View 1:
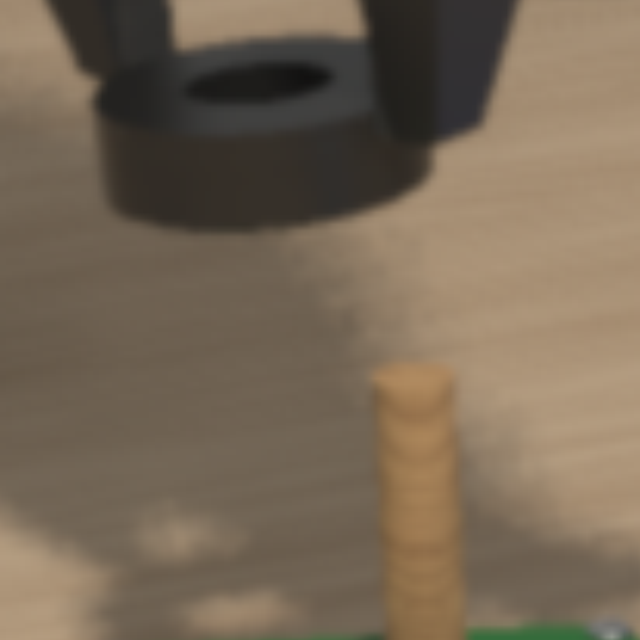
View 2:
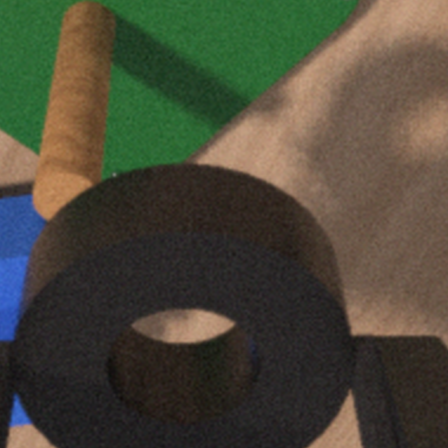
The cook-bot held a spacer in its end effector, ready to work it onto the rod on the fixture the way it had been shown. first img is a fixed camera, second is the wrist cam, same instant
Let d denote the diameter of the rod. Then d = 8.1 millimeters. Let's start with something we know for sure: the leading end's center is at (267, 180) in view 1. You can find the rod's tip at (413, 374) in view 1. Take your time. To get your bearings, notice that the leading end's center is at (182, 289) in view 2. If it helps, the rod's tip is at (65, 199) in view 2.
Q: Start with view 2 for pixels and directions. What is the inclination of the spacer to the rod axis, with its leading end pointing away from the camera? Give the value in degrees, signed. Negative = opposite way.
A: 3
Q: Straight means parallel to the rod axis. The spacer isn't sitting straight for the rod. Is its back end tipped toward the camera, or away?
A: Toward
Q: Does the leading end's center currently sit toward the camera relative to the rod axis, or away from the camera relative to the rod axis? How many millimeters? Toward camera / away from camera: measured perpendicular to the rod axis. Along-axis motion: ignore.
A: Toward, 5.7 mm
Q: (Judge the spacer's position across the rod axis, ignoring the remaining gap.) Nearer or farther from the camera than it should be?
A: nearer
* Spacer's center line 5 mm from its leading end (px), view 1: (263, 131)
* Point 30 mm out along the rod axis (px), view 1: (399, 79)
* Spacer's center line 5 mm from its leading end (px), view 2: (182, 327)
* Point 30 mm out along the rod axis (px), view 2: (36, 418)
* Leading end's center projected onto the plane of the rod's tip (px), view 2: (181, 168)
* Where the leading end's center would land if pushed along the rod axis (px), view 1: (278, 360)
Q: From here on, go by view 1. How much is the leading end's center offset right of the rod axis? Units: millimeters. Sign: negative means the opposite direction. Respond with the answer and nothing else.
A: -13.2
